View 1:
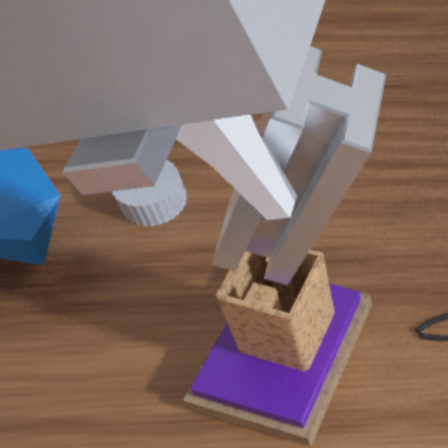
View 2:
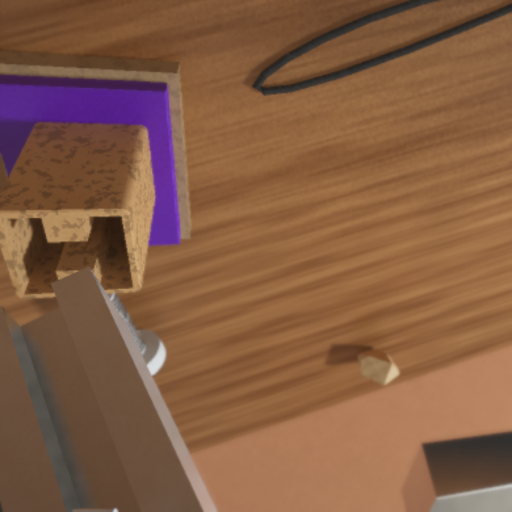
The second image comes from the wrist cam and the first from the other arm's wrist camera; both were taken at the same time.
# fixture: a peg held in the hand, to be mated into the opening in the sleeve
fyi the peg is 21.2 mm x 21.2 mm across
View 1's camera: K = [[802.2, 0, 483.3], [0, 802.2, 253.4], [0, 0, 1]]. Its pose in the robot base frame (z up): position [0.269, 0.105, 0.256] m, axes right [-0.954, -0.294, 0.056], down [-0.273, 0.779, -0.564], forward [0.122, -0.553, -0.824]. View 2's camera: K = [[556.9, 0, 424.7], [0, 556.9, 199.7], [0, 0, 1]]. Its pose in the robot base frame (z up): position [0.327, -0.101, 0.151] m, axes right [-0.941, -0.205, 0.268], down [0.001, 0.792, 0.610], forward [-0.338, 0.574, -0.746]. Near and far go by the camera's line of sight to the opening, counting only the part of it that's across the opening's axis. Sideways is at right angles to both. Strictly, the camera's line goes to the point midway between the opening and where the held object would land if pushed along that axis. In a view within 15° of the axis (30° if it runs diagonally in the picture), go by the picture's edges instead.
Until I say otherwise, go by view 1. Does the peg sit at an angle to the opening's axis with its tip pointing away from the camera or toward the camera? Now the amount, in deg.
away, 16°
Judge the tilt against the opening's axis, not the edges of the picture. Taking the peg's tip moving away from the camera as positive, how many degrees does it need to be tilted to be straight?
-16°
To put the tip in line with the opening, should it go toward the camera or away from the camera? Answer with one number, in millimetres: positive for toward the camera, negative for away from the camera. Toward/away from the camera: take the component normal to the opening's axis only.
-0.7
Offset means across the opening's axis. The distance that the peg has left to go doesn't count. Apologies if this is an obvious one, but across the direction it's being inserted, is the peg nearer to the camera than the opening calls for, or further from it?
nearer
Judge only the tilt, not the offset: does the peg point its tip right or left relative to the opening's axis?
left
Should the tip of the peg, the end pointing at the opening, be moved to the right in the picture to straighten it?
Yes
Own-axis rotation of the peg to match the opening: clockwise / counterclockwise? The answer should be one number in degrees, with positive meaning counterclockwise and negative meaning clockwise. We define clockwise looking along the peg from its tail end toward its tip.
-13
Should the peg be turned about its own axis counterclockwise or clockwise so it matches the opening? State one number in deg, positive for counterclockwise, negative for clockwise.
-13
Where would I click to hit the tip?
x=258, y=242
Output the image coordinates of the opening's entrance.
x=270, y=274
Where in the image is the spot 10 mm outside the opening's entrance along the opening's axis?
x=265, y=256
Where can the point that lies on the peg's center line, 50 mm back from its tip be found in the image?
x=301, y=155
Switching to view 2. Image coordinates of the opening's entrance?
x=71, y=256
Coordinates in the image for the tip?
x=52, y=324
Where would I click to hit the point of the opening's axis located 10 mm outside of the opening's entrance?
x=61, y=290
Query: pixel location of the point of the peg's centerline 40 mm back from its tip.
x=119, y=502
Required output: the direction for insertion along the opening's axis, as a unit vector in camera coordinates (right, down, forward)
[-0.27, -0.61, 0.75]
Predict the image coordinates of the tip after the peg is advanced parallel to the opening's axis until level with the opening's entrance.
x=71, y=259
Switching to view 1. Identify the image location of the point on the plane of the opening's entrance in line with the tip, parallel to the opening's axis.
x=268, y=277
